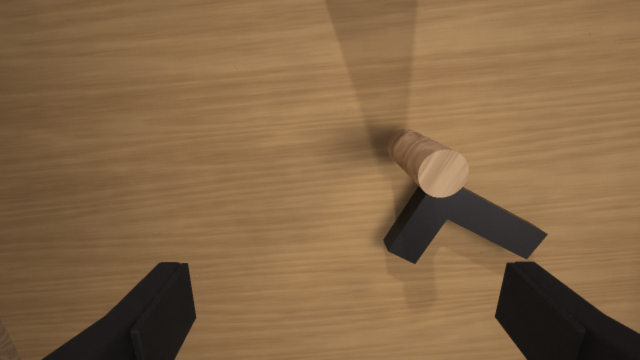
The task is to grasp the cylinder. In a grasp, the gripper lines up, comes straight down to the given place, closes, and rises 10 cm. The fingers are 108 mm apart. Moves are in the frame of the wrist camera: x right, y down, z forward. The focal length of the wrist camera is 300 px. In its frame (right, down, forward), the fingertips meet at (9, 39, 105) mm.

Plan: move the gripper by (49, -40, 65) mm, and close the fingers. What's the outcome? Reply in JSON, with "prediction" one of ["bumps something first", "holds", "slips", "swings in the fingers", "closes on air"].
{"prediction": "holds"}
